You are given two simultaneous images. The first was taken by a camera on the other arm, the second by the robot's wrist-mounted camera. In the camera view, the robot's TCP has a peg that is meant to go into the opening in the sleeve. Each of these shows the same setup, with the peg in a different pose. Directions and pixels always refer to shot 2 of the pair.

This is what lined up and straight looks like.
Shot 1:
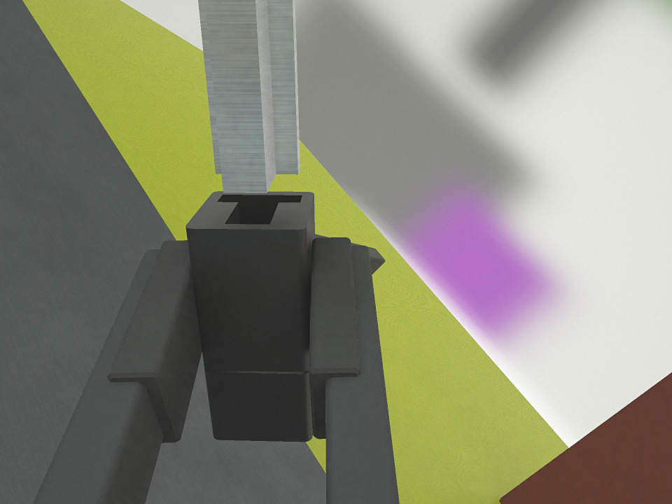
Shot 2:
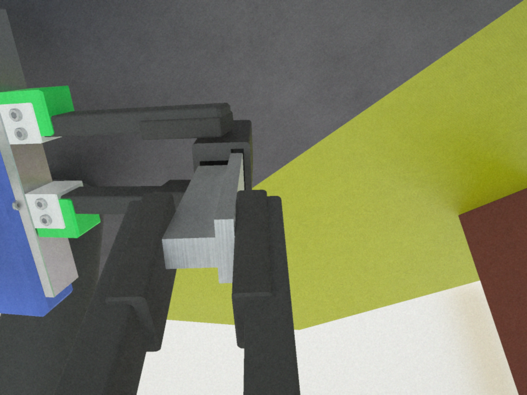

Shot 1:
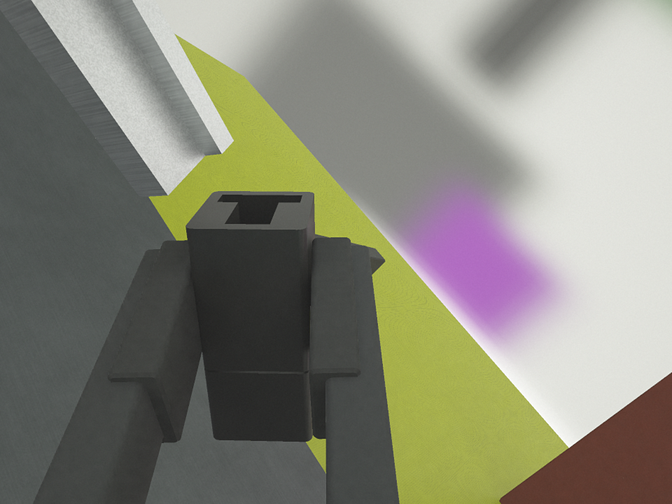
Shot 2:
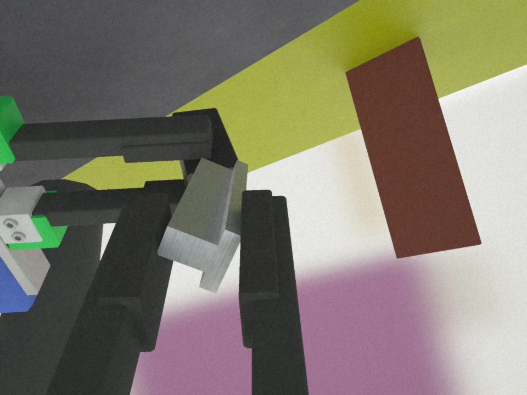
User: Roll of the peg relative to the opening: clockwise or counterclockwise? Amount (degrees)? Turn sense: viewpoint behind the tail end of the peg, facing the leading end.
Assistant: 26° clockwise
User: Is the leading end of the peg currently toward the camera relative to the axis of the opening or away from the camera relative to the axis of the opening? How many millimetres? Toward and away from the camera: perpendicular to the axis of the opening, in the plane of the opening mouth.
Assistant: 13.5 mm toward
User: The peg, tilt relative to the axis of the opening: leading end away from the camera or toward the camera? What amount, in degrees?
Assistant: 23° away

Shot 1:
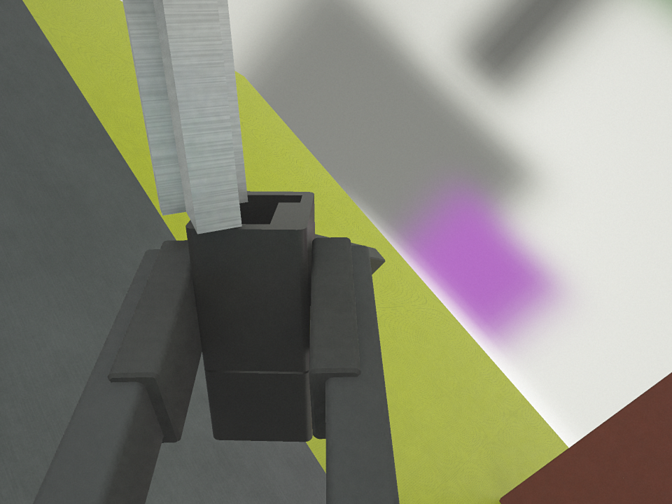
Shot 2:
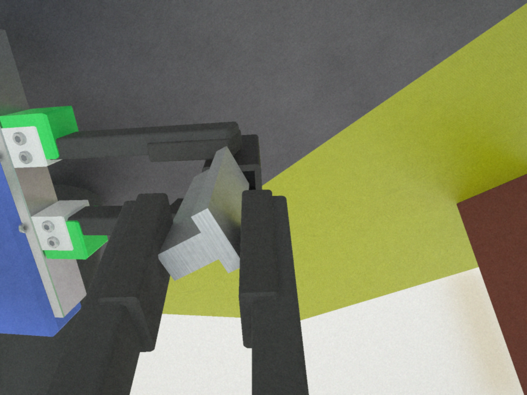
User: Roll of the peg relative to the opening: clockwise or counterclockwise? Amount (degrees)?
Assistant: 26° counterclockwise
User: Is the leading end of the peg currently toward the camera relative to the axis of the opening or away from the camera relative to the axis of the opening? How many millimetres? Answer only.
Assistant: 6.1 mm toward
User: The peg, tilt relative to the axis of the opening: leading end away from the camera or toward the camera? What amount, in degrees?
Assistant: 1° away

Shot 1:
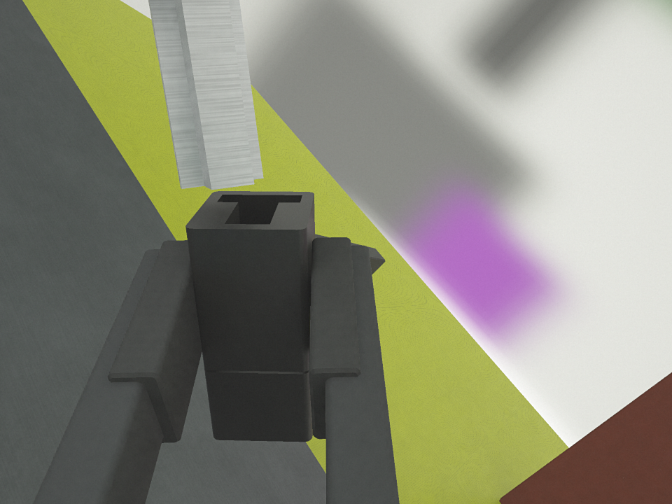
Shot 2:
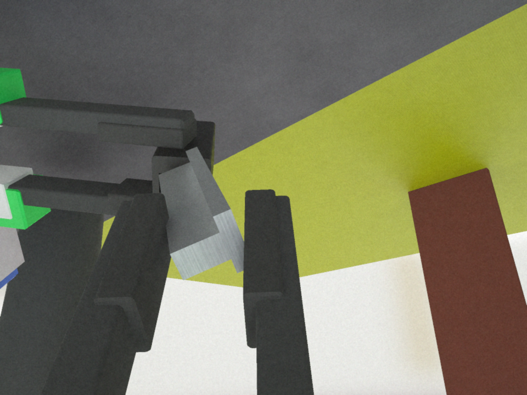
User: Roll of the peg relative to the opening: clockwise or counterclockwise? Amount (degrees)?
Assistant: 23° counterclockwise
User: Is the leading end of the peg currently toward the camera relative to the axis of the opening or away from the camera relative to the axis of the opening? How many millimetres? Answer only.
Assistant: 5.7 mm toward
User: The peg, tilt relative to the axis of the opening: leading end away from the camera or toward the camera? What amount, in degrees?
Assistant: 9° away

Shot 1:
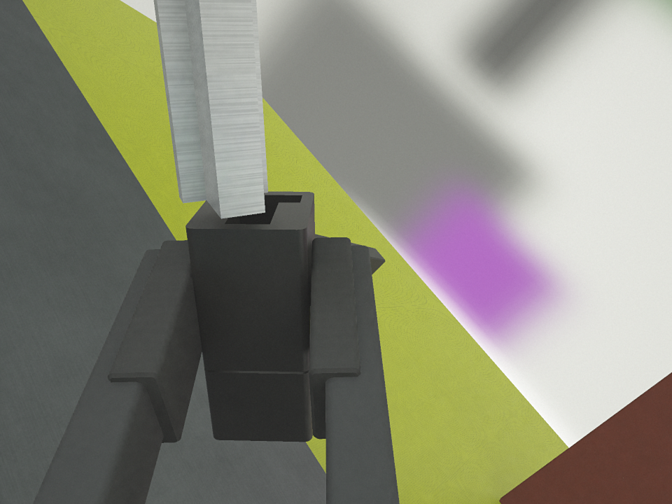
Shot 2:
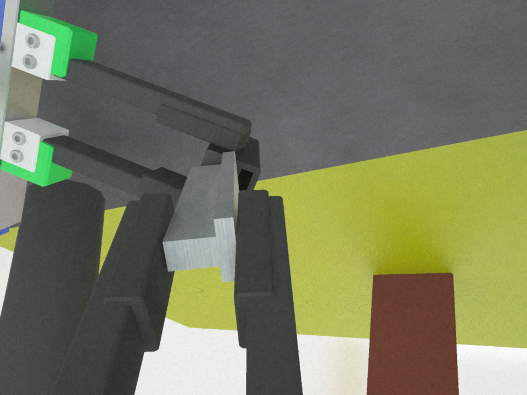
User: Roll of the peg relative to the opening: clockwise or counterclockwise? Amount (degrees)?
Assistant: 26° counterclockwise
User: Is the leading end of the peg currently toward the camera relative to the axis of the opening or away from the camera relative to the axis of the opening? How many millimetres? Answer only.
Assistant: 3.8 mm toward

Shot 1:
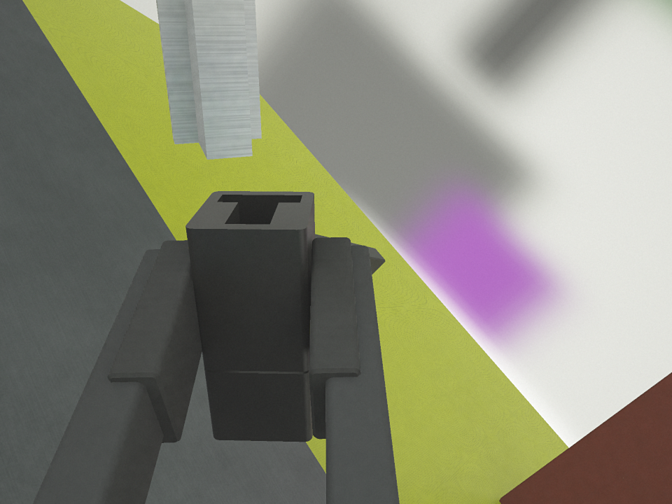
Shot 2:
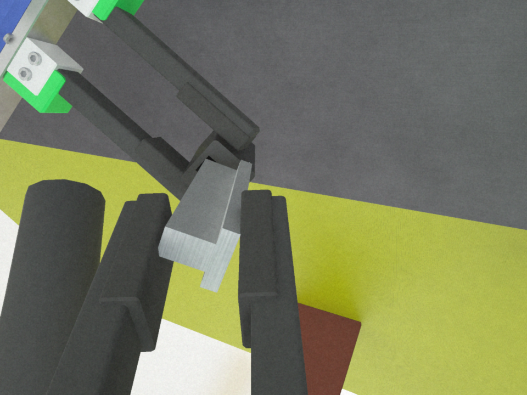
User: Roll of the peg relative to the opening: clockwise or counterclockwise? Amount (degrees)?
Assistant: 22° counterclockwise
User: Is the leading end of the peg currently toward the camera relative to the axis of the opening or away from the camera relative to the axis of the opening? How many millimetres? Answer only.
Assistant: 4.8 mm toward
